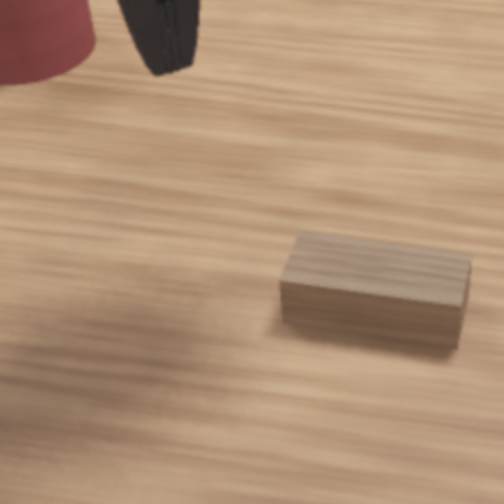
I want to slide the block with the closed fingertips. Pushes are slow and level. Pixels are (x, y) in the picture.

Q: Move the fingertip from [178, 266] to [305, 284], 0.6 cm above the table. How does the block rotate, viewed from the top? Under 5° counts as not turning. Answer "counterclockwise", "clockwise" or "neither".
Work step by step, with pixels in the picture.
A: In the picture, it goes mostly right.
The center of mass is at [377, 288]. Projected to the push's height, it's at [377, 298].
The push's line passes through the center of mass.
Pushing right, through the center of mass, slides it with almost no turn.
Answer: neither
